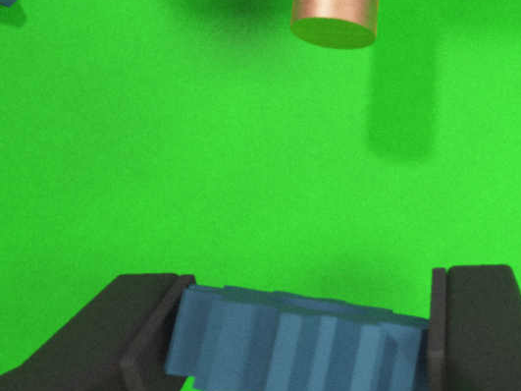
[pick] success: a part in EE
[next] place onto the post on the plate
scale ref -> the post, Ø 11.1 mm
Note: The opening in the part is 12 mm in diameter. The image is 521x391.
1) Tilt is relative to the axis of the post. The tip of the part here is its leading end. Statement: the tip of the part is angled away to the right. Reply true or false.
true

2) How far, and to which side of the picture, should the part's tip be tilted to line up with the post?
6.9° to the left

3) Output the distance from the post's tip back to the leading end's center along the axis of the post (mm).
34.9 mm

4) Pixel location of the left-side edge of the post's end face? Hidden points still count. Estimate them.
(290, 28)

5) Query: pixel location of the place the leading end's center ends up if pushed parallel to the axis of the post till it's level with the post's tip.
(342, 35)

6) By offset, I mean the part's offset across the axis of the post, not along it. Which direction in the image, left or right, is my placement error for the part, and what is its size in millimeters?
Right, 1.1 mm

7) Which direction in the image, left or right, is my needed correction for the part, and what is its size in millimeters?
Left, 1.1 mm

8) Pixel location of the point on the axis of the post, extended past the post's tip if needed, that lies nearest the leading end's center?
(309, 304)

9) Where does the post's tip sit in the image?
(333, 34)

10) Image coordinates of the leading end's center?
(319, 305)

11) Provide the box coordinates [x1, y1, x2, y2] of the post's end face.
[290, 16, 375, 49]

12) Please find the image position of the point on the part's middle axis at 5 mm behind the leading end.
(310, 347)
